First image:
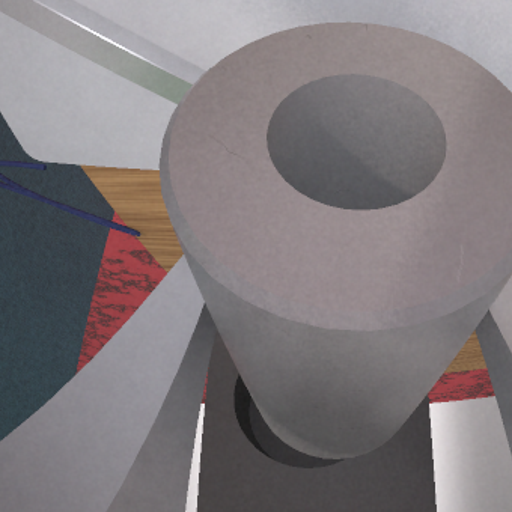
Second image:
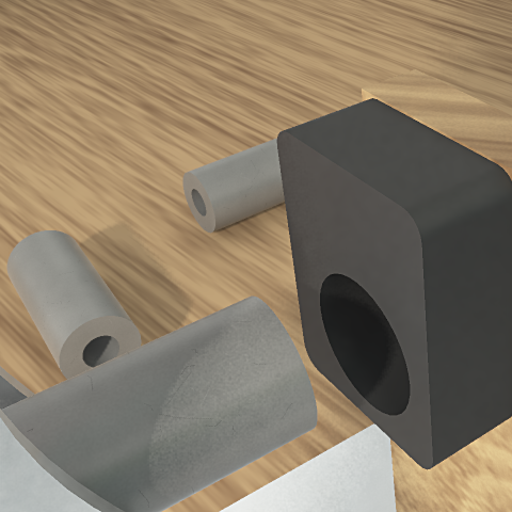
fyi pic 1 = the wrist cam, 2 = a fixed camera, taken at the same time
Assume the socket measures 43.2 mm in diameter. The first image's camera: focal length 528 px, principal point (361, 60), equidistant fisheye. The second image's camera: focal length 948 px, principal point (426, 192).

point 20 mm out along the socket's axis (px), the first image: (301, 383)
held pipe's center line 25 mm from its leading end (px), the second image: (195, 405)
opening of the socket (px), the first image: (307, 397)
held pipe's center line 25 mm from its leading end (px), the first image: (336, 356)
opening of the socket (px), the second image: (362, 344)
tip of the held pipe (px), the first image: (334, 384)
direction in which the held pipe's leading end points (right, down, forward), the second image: [0.81, -0.36, 0.46]
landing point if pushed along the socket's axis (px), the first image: (336, 399)
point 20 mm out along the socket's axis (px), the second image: (301, 377)
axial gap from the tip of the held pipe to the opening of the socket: 21.7 mm
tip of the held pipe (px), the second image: (279, 363)

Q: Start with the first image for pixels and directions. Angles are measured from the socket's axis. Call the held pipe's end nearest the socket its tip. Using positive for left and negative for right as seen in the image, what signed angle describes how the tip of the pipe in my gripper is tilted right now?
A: 3°

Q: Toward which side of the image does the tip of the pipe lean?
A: Left
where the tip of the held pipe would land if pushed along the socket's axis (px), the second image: (345, 329)
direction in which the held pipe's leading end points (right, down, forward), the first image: [-0.07, 0.76, 0.65]

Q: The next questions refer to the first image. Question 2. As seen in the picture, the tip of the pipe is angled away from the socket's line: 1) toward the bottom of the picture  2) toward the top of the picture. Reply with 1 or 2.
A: 1

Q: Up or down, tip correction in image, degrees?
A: Up 2°

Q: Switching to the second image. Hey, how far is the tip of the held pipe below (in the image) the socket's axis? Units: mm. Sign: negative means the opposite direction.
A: -6.1
